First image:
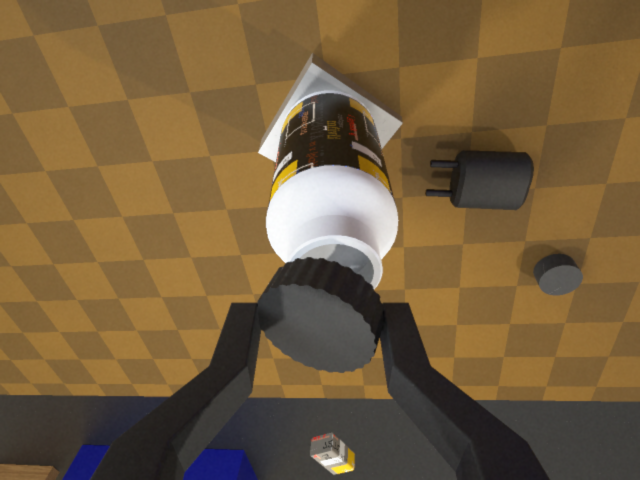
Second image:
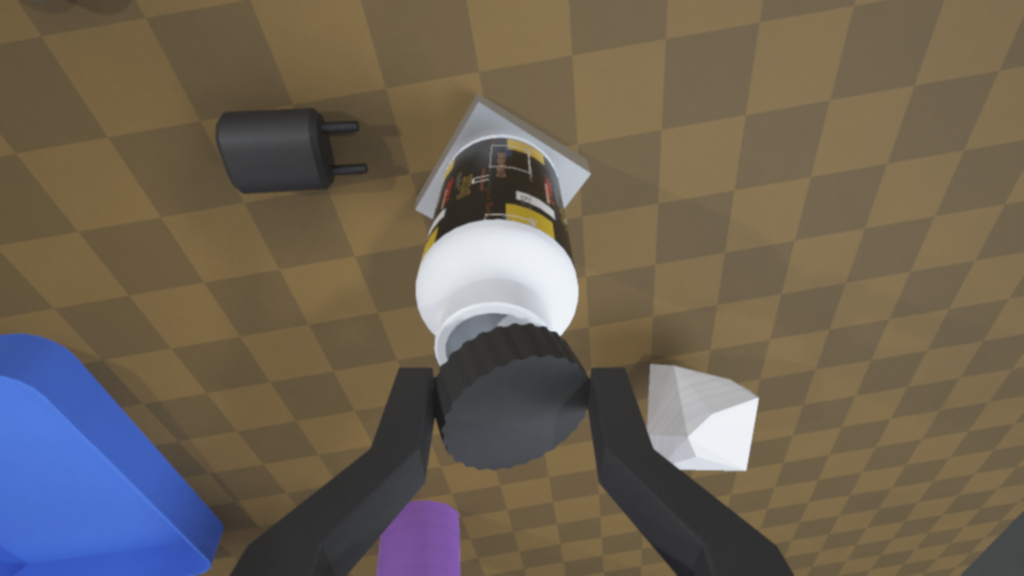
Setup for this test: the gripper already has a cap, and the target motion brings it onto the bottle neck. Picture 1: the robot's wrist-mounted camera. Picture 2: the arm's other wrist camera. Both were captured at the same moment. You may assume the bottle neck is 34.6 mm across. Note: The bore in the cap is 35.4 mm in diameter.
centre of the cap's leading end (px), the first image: (326, 303)
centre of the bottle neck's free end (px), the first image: (333, 274)
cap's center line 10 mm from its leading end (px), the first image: (316, 326)
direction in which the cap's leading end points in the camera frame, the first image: [0.33, -0.59, 0.74]
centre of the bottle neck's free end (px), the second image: (494, 352)
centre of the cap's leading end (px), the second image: (504, 382)
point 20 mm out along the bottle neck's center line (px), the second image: (492, 404)
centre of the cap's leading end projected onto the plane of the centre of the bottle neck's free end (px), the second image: (504, 349)
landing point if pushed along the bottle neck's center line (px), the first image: (325, 276)
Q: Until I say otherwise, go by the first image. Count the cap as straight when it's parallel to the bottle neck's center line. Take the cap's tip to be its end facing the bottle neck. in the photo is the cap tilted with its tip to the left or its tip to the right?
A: right
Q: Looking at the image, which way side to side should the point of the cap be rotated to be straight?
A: Left
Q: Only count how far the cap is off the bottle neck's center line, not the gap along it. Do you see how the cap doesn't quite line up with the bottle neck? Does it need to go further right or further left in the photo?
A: It needs to go further right.
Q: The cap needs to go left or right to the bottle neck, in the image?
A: Right
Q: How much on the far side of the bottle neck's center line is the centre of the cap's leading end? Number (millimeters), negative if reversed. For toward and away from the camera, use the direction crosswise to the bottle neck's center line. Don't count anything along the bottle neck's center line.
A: 0.8
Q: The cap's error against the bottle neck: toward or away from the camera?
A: Away
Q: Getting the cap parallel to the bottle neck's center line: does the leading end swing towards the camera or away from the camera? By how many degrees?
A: towards, 1.5°
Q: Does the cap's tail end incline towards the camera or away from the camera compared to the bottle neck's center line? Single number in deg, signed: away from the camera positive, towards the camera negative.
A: -1.5
